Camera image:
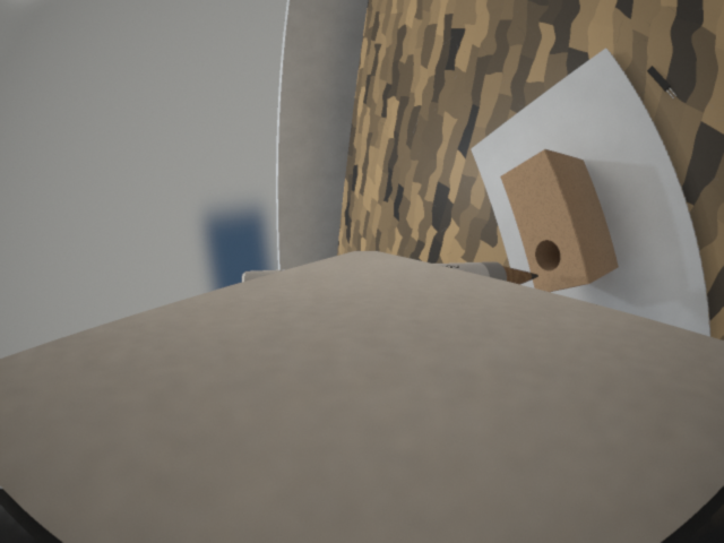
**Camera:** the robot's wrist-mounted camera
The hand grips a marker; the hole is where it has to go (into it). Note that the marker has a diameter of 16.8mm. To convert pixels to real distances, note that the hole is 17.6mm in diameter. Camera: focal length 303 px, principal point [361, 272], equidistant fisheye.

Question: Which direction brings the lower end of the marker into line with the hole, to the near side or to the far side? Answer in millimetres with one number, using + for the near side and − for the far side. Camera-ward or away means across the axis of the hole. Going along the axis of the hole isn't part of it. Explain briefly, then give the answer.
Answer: Leading end at [537, 275], hole at [547, 255]
Gap along the axis ≈ 10.8 mm
Pushed straight in, it lands at [547, 272]
Its miss has a component of 5.1 px to the far side
Scale that way ≈ 1.42 px/mm
Offset = 5.1 / 1.42 = 3.6 mm
Final answer: 3.6

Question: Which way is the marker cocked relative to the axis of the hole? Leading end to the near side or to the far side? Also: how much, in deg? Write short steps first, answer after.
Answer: If it were straight, the marker would be seen about 34° from end-on
It's seen about 40° from end-on
Its rear end leans 40 - 34 = 6° to the far side, so its leading end points to the near side
Final answer: Near side, 6 deg
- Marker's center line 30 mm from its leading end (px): [499, 278]
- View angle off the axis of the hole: 31 deg
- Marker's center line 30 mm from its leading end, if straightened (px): [505, 286]
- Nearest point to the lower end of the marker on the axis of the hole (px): [538, 258]
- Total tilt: 10 deg
